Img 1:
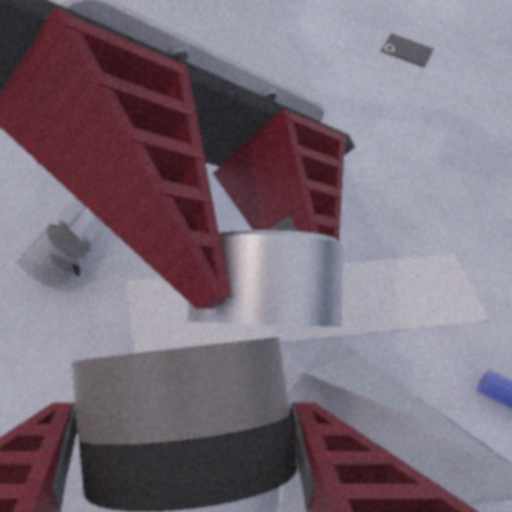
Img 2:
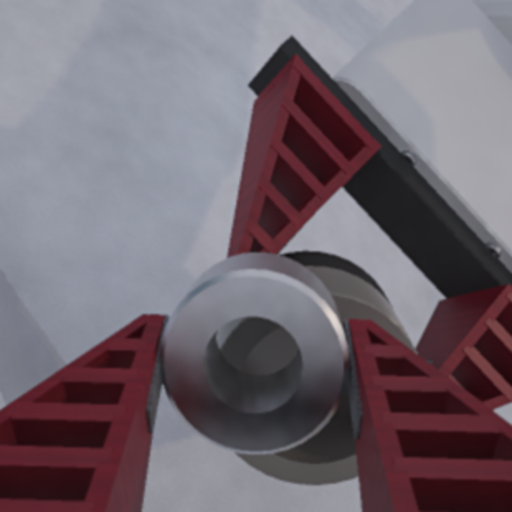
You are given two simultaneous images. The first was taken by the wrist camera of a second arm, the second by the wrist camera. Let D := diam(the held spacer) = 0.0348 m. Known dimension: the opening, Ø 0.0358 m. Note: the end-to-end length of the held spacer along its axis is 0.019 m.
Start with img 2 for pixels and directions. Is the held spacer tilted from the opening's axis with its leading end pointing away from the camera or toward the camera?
Away
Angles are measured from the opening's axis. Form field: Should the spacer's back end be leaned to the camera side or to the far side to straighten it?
The back end should be leaned 9° to the far side.
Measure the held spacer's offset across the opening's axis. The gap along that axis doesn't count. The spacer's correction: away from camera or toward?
Away from the camera.
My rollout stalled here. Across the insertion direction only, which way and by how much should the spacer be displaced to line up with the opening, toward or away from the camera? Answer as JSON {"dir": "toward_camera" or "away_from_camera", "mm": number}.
{"dir": "away_from_camera", "mm": 17.4}
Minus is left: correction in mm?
11.0 mm
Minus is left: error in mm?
-11.0 mm
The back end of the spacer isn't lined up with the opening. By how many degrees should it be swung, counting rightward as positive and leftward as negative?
+3°
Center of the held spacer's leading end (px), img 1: x=263, y=324
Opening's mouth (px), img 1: x=175, y=348
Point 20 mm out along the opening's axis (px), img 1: x=166, y=263
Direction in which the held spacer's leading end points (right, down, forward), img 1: [-0.04, 1.00, -0.04]
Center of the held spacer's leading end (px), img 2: x=258, y=333
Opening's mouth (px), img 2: x=316, y=393
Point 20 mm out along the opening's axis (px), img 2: x=327, y=449
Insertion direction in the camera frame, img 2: [0.00, -0.23, 0.97]
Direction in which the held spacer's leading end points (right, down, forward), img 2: [0.07, -0.09, 0.99]
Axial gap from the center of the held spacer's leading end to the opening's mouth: 0.32 cm
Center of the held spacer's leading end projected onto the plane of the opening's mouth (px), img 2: x=258, y=327
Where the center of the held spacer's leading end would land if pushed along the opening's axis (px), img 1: x=264, y=338
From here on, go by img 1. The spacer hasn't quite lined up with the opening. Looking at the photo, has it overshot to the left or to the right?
It has overshot to the right.
